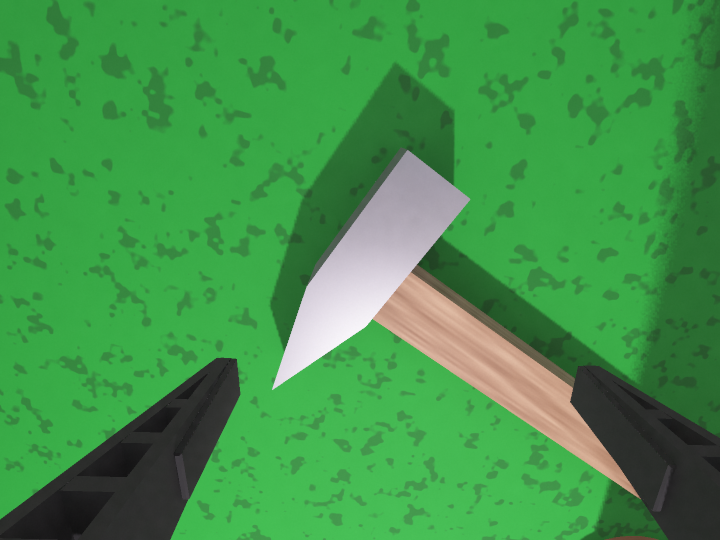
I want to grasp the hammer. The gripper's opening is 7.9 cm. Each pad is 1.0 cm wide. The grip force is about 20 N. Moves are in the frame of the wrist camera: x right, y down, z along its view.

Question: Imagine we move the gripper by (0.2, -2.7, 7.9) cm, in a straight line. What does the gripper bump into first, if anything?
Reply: Nothing
